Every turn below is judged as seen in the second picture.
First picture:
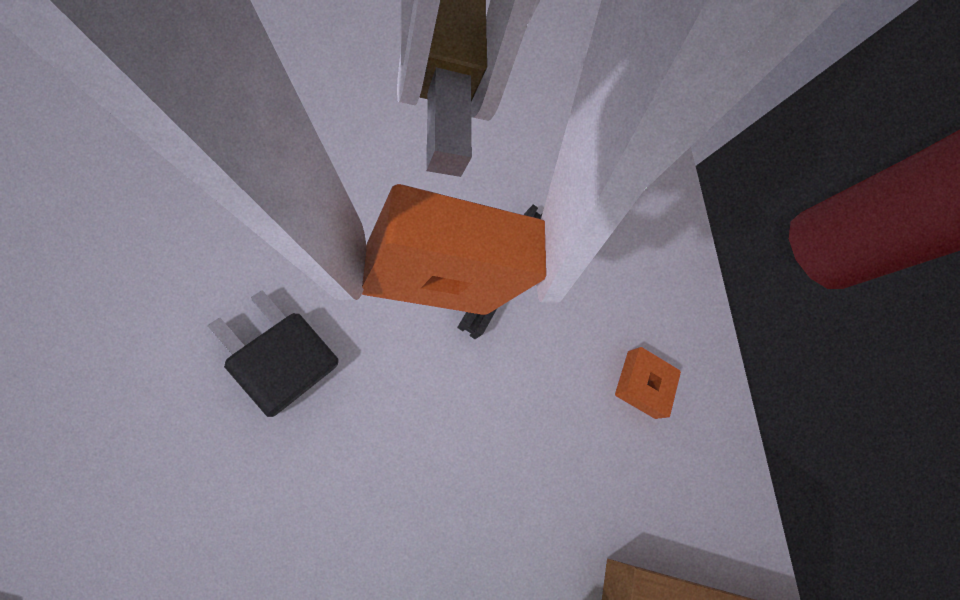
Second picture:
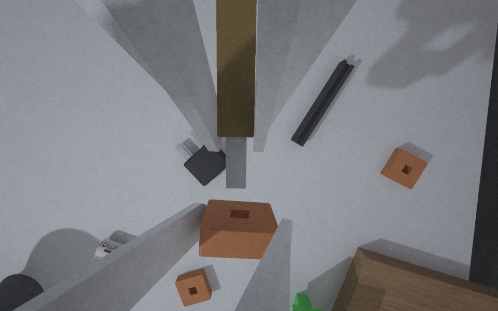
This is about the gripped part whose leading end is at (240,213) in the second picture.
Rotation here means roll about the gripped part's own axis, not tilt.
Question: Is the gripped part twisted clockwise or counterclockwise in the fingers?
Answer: Counterclockwise

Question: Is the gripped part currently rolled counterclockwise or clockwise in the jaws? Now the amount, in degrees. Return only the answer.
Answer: Counterclockwise, 22 deg
